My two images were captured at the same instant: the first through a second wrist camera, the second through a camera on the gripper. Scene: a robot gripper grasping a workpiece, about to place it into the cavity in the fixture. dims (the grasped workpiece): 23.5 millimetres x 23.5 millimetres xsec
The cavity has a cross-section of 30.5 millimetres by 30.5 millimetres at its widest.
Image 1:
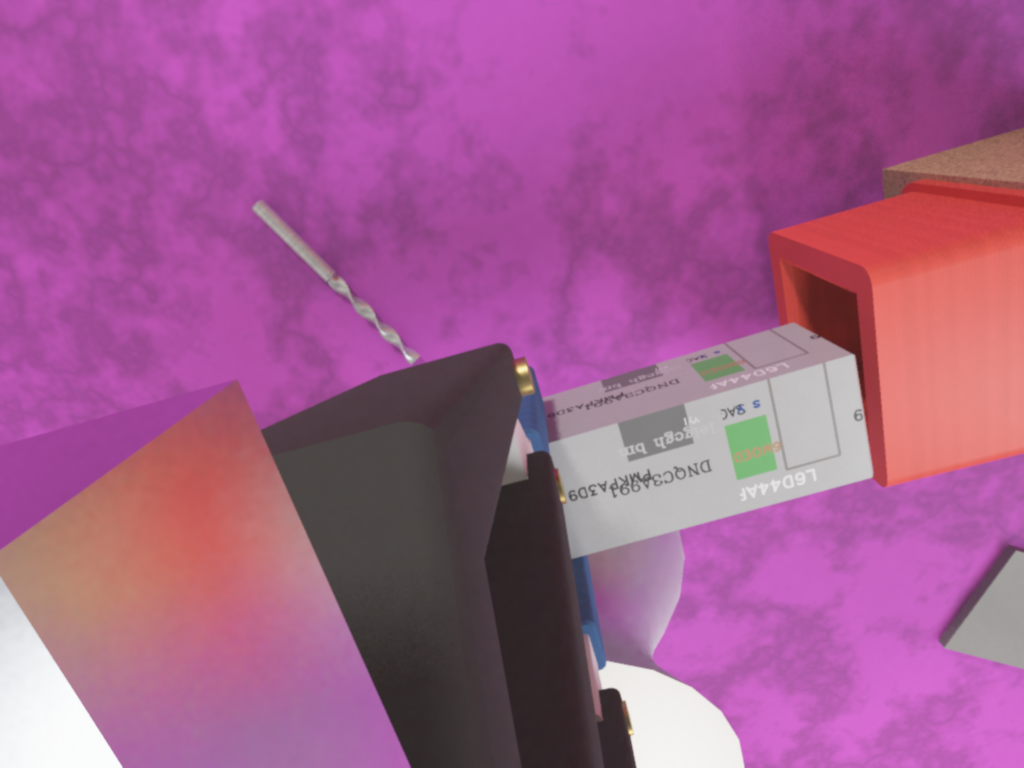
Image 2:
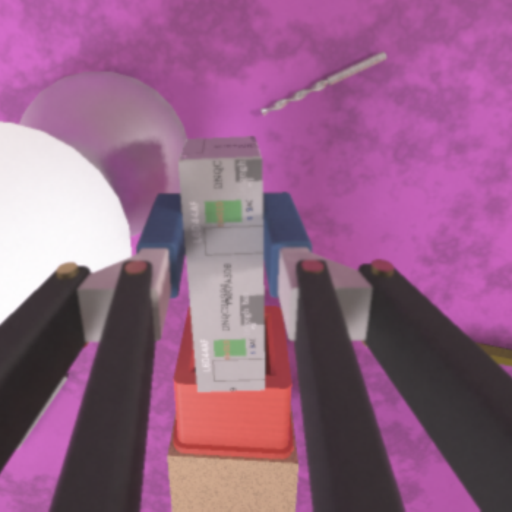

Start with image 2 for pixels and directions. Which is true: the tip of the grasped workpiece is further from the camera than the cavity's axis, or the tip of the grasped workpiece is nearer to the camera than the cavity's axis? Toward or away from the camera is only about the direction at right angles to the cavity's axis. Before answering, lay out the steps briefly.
Image 2: tip at (230, 364), cavity at (233, 340)
Image 1: tip at (832, 394), cavity at (821, 349)
Let g be the gap along the axis, d the offset away from image 2's camera, and s the offset to the right in image 2
s ≈ -1.3 mm
In image 2 it looks -8.3 mm out along the axis: 0.72 g + 0.69 d = -8.3
In image 1 it looks 0.4 mm out along the axis: 0.94 g + 0.32 d - 0.14 s = 0.4
Solving: g = 6.7 mm, d = -19.0 mm
=> Nearer
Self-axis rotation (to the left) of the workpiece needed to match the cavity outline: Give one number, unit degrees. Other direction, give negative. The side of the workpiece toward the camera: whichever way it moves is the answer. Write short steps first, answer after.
Across its tip, its midline runs from (201, 365) to (260, 363)
Matched to the cavity, that would run from (201, 363) to (260, 364)
So it's rolled about 4° to the right
=> 4
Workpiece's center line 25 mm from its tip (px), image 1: (702, 431)
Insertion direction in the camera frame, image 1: [0.96, -0.26, -0.10]
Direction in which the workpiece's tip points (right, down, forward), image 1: [0.95, -0.29, -0.10]
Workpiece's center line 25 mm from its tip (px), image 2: (228, 310)
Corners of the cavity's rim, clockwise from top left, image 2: (202, 314), (267, 316), (271, 371), (194, 368)
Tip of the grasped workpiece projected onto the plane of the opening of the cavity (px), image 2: (230, 378)
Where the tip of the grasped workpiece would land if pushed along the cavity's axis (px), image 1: (869, 384)
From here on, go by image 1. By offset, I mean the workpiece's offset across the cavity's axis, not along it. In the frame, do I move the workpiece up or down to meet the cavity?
up
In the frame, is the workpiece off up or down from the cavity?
down
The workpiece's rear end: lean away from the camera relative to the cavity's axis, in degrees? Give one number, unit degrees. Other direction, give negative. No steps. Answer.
1
